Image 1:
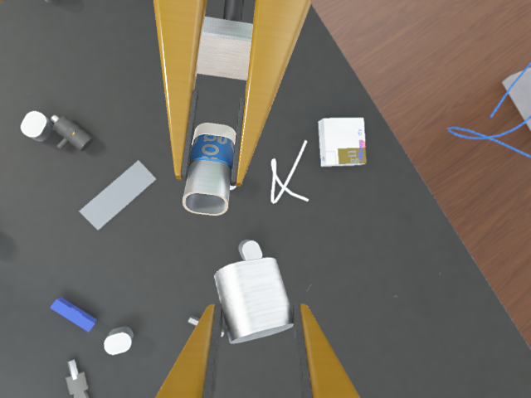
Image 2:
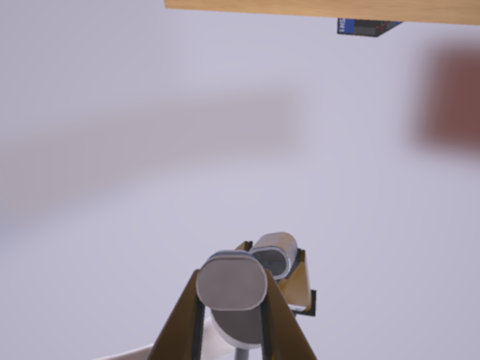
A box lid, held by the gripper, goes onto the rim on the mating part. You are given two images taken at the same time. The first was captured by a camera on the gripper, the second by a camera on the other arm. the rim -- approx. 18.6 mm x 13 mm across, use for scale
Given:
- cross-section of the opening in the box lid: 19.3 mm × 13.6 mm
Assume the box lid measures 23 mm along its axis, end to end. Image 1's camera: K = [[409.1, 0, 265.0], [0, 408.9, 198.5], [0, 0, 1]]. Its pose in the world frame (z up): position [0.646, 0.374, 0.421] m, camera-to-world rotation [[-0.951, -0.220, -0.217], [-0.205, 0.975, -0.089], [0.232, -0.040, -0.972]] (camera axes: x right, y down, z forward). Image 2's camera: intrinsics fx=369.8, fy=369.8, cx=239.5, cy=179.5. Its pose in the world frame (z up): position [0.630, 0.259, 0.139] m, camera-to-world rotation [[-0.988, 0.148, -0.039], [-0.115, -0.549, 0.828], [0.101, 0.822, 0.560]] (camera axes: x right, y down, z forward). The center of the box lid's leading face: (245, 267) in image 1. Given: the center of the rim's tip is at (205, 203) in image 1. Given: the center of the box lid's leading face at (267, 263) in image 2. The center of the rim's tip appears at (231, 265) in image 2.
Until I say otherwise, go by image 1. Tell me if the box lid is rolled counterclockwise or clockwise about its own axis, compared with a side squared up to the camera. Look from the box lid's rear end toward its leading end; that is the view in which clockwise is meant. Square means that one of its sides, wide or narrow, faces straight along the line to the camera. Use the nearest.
Clockwise
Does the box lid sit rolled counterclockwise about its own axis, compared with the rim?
No
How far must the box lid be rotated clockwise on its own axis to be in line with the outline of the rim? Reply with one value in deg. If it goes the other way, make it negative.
-11.7
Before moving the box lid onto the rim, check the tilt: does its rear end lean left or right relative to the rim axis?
Right
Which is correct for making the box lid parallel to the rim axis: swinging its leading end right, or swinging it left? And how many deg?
Right, 18.6 degrees
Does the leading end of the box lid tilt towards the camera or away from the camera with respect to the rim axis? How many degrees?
Towards, 17.3 degrees
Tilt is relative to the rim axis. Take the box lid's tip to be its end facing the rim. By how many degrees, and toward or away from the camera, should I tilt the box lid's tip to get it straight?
17.3 degrees, away from the camera.
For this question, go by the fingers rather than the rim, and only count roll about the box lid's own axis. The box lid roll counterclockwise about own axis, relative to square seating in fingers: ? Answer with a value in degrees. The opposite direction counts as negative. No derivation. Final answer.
-22.7
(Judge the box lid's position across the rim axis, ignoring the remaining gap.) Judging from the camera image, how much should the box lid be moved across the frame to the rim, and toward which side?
17.5 mm toward the left
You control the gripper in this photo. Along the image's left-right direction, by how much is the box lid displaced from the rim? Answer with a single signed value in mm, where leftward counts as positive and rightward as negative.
-17.5 mm
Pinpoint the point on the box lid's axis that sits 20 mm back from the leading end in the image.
(260, 323)
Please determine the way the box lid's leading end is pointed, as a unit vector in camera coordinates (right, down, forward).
[-0.27, -0.87, 0.40]
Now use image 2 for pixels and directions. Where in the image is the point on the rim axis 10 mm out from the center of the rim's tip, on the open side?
(231, 263)
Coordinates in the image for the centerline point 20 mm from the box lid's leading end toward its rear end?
(276, 249)
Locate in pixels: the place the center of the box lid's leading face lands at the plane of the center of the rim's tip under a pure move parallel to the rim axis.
(274, 271)
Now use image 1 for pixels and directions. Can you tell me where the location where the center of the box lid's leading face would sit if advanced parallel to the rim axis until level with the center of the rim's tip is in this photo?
(248, 205)
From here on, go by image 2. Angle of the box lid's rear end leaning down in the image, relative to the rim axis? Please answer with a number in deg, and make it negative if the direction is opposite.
-15.8
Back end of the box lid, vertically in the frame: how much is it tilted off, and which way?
15.8°, up
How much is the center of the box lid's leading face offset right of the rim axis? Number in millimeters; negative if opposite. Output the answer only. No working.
17.4
